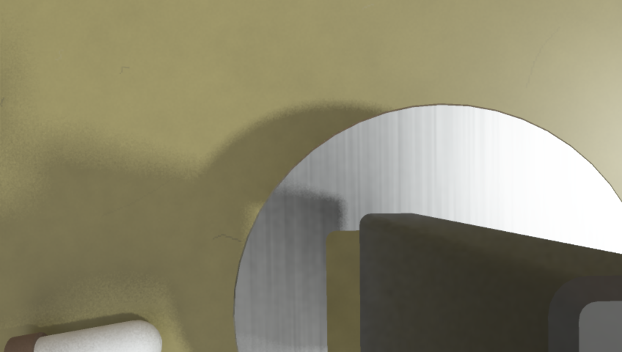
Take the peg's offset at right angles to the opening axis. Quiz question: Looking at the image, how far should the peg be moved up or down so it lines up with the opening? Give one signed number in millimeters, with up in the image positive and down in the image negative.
-6.7 mm
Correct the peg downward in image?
Yes
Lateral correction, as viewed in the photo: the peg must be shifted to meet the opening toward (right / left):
Left
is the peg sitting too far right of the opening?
yes
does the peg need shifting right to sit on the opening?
no
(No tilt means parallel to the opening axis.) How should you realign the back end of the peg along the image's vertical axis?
Tilt it down
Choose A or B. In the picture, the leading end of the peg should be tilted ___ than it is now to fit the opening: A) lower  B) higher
B
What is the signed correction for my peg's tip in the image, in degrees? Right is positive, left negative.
3°
